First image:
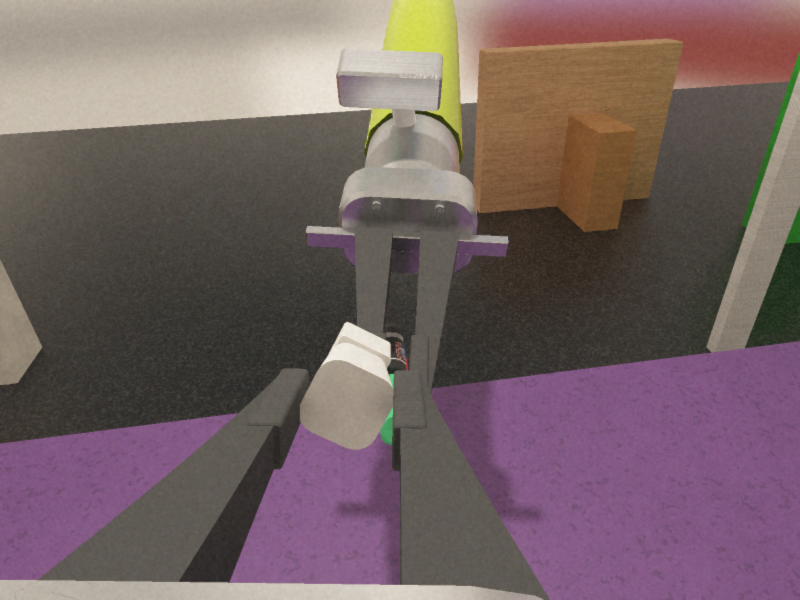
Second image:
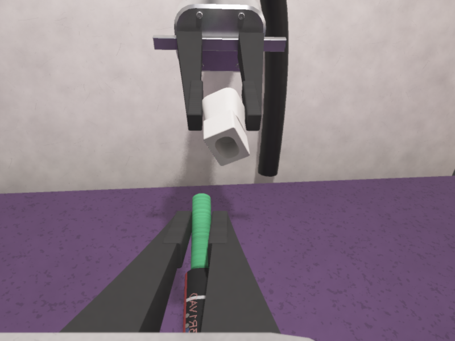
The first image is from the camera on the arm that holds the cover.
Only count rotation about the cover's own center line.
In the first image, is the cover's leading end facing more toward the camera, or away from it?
away
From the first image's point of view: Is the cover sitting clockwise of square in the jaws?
yes
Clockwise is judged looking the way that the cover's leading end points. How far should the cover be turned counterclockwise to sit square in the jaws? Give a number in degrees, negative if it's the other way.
27
